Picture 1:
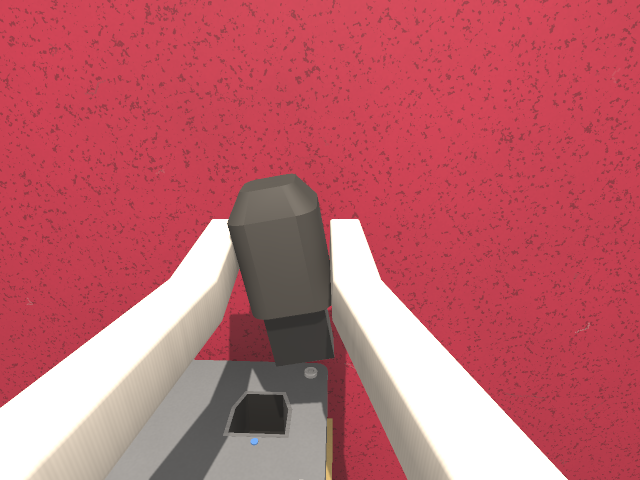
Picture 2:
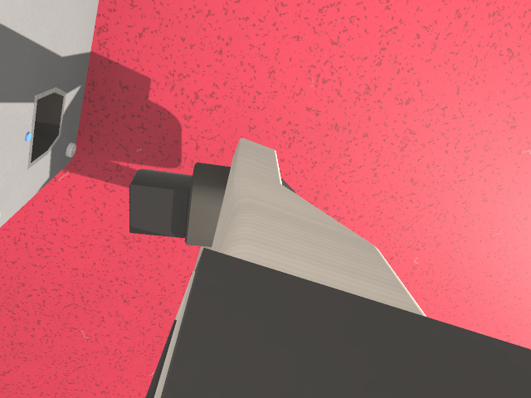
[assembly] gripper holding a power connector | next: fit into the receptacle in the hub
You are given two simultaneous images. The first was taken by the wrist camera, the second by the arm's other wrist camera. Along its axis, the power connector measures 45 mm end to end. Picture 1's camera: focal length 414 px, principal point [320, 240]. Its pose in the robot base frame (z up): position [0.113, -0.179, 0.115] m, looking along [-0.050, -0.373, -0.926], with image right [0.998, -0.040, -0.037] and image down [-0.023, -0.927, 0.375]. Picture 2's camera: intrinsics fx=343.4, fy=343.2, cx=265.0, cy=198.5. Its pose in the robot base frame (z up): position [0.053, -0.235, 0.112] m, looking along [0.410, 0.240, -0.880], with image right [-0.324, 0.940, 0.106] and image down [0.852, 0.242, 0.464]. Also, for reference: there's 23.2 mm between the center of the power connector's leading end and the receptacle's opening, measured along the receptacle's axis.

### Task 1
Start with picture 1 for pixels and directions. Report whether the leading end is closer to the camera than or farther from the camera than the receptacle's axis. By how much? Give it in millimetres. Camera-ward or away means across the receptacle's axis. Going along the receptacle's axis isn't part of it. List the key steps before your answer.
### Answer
Picture 1: leading end at [306, 345], receptacle at [260, 412]
Picture 2: leading end at [135, 196], receptacle at [48, 123]
Let g be the gap along the axis, d the offset away from picture 1's camera, and s the offset to the right in picture 1
s ≈ 13.1 mm
In picture 1 it looks 14.9 mm out along the axis: 0.72 g + 0.7 d - 0.05 s = 14.9
In picture 2 it looks 23.8 mm out along the axis: 0.95 g + 0.27 d + 0.17 s = 23.8
Solving: g = 23.2 mm, d = -1.6 mm
Answer: Closer, 1.6 mm
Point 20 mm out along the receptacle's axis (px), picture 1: [257, 355]
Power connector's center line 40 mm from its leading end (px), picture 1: [273, 203]
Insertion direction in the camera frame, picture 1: [0.00, 0.93, 0.37]
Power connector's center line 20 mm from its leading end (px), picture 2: [208, 204]
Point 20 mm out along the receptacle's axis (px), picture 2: [133, 149]
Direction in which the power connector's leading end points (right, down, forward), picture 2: [-0.98, -0.12, -0.18]
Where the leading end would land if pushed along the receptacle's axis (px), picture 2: [43, 170]
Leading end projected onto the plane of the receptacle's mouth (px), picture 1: [306, 413]
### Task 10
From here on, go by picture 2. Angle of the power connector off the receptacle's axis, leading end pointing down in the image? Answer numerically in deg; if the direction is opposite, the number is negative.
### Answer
9
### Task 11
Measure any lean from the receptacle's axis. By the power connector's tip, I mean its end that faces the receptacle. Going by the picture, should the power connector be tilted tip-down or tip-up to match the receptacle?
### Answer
tip-up
